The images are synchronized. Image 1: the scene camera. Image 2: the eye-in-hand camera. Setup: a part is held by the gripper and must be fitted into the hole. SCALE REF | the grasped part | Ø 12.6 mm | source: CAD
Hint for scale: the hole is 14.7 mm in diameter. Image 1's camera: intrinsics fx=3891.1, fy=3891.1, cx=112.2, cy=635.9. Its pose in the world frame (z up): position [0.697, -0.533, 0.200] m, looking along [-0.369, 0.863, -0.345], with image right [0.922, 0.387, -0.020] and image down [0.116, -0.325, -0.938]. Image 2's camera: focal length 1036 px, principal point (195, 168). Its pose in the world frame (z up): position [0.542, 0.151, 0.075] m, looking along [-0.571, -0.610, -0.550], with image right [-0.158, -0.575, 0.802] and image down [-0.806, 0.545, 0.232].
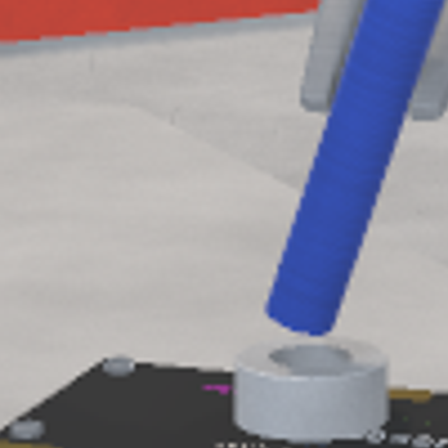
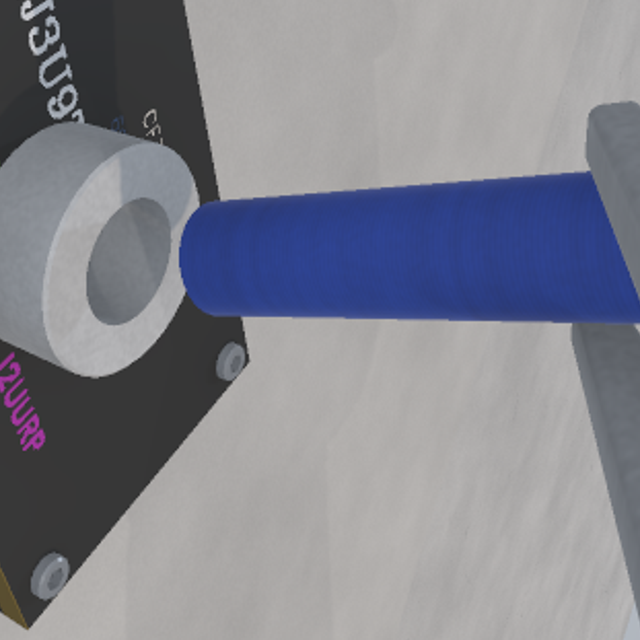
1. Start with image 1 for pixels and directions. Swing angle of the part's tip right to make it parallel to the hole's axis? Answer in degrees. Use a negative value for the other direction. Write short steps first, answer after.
Tip at (299, 317)
50 mm back along its center line: (385, 60)
If it were straight, that would be at (298, 34)
The difference has a component of 86.6 px right
At about 5.9 px/mm, that's 86.6 / 5.9 = 14.7 mm
Its rear end leans asin(14.7 / 50) = 17° that way, so its tip points left
=> 17

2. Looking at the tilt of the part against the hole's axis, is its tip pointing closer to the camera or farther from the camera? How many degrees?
10° farther

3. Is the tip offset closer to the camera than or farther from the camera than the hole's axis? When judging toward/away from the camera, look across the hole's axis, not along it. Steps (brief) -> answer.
Image 1: tip at (299, 317), hole at (310, 356)
Image 2: tip at (218, 258), hole at (130, 262)
Let g be the gap along the axis, d the offset away from image 1's camera, and s the offset to the right in image 1
s ≈ -2.0 mm
In image 1 it looks 6.8 mm out along the axis: 0.96 g + 0.28 d = 6.8
In image 2 it looks -3.7 mm across the axis (down is positive): 0.94 d - 0.33 s = -3.7
Solving: g = 8.4 mm, d = -4.6 mm
=> closer
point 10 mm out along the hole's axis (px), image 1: (310, 301)
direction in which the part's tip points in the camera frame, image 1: [-0.27, 0.83, 0.50]
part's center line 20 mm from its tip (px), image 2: (373, 253)
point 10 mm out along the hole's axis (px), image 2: (203, 288)
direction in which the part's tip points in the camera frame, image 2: [-0.73, 0.08, 0.67]
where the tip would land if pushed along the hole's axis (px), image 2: (158, 237)
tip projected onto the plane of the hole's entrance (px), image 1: (299, 363)

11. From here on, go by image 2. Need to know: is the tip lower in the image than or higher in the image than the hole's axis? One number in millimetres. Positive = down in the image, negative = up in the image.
-3.6

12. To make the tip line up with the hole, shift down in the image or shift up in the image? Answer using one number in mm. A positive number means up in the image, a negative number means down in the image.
-3.6
